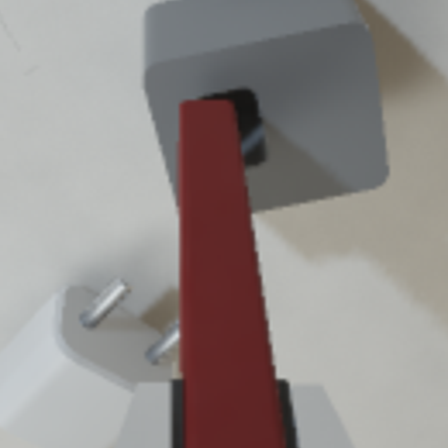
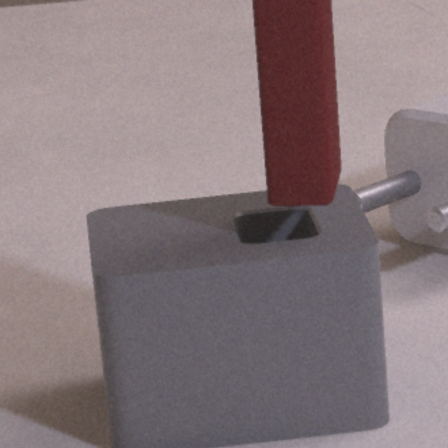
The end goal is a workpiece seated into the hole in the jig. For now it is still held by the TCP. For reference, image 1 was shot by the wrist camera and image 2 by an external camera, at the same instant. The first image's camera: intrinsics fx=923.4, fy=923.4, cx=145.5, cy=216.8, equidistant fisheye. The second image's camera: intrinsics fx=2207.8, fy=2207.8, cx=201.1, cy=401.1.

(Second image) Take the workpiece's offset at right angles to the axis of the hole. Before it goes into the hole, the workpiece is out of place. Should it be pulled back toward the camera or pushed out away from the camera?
Pushed out

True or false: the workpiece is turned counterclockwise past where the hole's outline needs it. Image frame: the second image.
False

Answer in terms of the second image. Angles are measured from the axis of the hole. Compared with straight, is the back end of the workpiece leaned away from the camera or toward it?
Toward the camera

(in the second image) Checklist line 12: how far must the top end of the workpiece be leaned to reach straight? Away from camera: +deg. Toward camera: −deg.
7°

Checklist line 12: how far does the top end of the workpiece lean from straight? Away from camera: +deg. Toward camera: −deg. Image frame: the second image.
-7°

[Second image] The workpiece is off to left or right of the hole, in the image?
Right

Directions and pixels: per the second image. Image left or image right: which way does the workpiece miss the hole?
Image right

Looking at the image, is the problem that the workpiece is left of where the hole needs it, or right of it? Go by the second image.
It's right of it.
